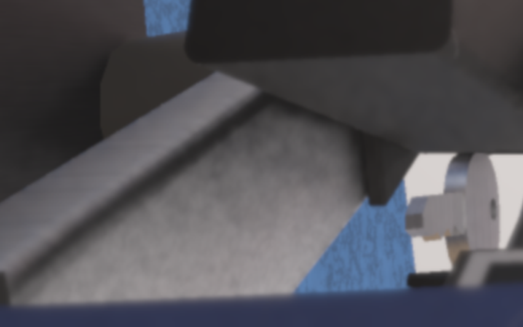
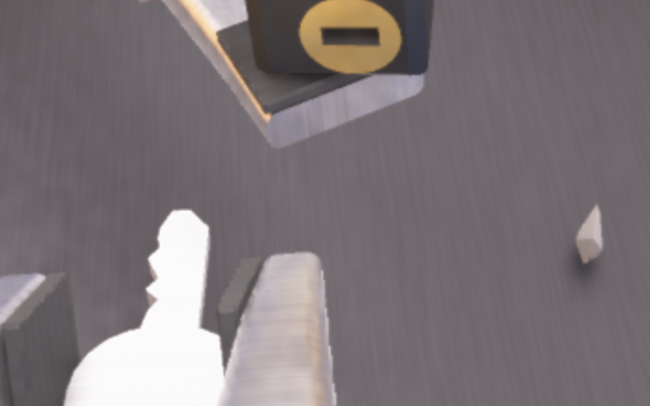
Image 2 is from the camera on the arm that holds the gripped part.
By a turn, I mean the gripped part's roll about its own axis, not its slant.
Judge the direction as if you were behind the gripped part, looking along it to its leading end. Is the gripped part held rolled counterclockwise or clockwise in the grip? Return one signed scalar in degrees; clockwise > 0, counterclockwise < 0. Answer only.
+6

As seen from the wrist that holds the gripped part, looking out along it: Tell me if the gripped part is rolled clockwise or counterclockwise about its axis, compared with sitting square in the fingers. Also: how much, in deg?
6 deg clockwise

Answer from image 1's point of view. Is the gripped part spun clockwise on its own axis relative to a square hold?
no
